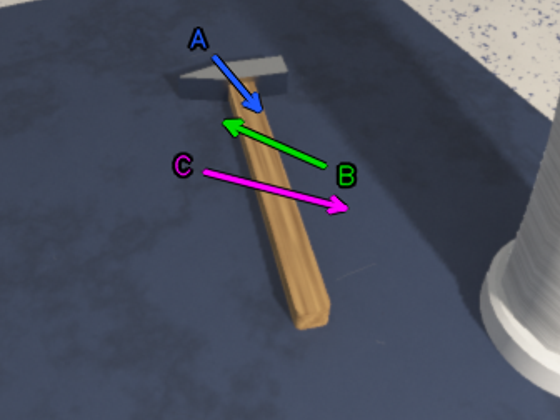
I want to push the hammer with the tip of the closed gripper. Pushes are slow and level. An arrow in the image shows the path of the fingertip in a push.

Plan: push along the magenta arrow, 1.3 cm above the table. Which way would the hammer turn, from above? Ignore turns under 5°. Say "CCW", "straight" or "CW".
CCW
